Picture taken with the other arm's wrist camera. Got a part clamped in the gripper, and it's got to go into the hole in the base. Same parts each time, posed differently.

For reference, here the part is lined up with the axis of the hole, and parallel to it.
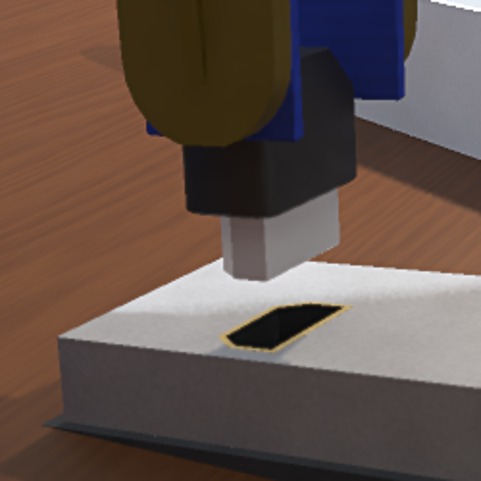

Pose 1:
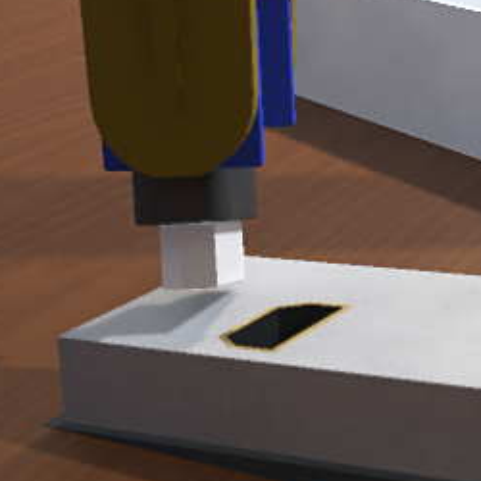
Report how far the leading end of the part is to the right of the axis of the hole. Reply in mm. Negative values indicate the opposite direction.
-11.5

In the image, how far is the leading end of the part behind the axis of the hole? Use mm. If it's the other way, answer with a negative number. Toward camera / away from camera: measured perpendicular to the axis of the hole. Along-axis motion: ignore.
11.7

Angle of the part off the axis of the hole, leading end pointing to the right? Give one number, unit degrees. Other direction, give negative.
0
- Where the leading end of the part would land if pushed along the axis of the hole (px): x=204, y=308
